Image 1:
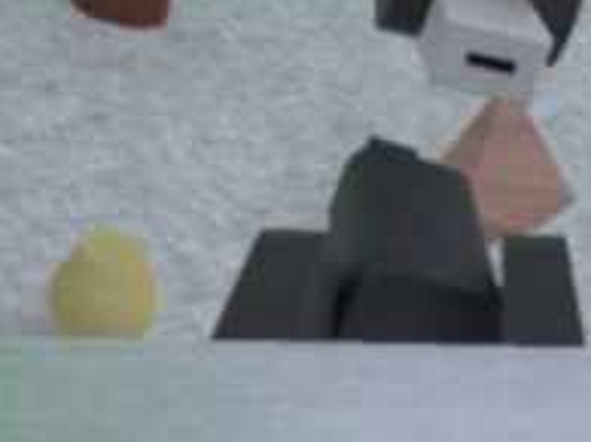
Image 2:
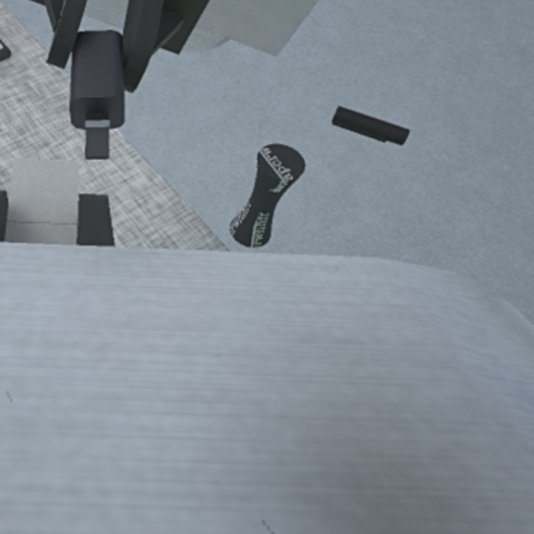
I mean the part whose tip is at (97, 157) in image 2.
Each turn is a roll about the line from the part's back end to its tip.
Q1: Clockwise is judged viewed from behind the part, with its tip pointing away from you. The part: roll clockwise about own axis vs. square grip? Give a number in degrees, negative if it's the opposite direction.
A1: 20
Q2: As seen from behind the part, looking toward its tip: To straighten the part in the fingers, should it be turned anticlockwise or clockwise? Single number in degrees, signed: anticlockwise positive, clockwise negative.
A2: 20
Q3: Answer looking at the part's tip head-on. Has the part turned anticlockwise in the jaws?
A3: Yes
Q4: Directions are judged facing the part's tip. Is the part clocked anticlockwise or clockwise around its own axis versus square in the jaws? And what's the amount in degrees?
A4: Anticlockwise, 20°
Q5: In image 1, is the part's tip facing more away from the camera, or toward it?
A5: Away
